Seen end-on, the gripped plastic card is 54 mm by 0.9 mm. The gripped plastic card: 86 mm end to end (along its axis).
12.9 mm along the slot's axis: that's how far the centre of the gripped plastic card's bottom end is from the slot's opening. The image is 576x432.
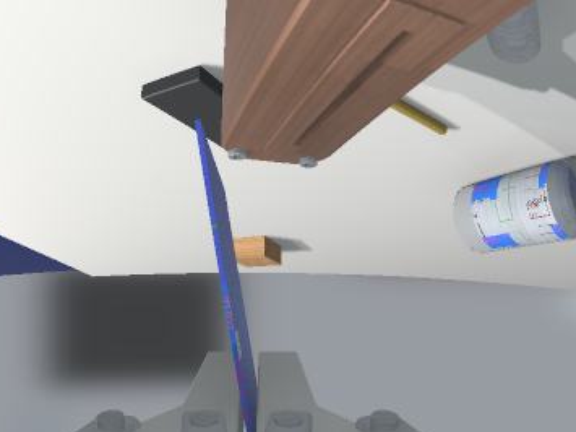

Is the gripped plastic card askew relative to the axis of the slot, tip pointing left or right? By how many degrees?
9 degrees left

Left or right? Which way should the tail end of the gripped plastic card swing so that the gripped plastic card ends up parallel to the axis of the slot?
Left

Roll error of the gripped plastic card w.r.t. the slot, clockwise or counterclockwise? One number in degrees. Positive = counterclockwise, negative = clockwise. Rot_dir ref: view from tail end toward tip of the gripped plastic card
16

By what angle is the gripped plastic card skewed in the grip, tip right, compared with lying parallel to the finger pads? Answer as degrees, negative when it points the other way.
-9

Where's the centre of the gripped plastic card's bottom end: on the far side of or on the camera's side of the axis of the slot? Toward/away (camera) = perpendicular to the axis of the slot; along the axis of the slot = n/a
Far side

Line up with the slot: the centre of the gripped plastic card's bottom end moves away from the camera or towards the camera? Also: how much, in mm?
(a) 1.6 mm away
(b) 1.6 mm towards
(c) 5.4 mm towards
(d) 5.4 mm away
c

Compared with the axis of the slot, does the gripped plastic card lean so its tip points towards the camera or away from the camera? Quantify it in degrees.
6 degrees towards

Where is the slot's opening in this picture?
[340, 99]

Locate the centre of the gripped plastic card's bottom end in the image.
[213, 162]

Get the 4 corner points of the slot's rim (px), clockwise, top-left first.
[403, 30], [415, 34], [300, 146], [292, 144]

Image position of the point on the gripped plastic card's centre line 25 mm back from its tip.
[231, 274]

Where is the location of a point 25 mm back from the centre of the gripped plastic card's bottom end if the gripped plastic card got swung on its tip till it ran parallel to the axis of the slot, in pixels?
[211, 274]

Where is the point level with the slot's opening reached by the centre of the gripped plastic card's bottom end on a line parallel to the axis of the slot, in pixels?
[214, 110]
